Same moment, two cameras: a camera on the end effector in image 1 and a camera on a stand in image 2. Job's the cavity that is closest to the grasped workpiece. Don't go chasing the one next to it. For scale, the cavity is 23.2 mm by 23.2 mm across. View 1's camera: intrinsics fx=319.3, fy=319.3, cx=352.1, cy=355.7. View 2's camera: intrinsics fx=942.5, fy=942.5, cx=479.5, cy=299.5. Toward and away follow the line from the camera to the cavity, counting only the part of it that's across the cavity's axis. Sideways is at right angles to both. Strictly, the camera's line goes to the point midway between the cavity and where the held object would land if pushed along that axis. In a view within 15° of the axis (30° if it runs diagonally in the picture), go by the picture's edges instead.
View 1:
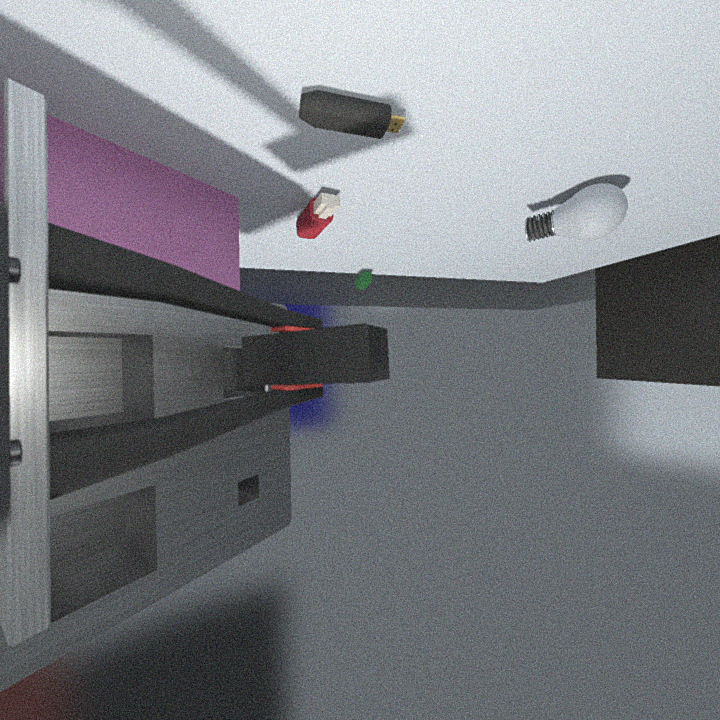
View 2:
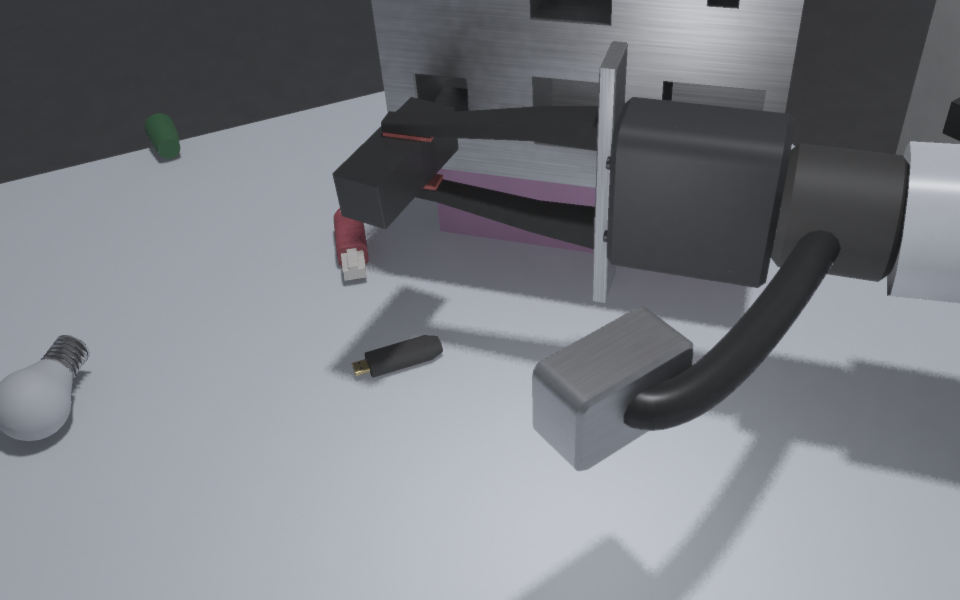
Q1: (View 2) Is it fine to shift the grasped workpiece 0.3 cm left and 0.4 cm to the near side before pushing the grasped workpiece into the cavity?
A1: No. Swing the grasped workpiece's tail end 7.5° right and 8.2° to the near side, pivoting on its tip. Then make that move, and guide it straight in.
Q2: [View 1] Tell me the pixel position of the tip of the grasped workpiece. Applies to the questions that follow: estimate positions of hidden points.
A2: (258, 361)
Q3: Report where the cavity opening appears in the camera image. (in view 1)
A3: (246, 371)
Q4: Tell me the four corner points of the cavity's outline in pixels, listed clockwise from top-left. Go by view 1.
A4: (224, 347), (266, 348), (266, 393), (225, 398)
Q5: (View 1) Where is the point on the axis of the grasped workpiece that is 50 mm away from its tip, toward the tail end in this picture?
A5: (355, 354)
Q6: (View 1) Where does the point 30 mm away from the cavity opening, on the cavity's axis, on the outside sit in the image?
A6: (289, 373)
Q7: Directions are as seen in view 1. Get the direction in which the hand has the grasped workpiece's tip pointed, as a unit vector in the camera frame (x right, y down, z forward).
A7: [-0.90, 0.06, 0.44]
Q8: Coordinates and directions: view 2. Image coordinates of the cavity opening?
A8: (442, 101)
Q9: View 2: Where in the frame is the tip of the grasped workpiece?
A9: (435, 122)
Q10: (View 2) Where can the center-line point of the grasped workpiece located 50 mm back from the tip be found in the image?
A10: (372, 187)
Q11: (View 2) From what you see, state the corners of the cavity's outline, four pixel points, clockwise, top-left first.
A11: (414, 75), (465, 79), (469, 127), (420, 122)
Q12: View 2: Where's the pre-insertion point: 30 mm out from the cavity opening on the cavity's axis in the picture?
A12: (417, 137)
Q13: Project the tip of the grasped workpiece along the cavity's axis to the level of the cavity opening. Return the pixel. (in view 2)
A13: (442, 111)
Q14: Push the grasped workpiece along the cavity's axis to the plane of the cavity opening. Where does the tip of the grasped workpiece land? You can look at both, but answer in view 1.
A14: (247, 361)
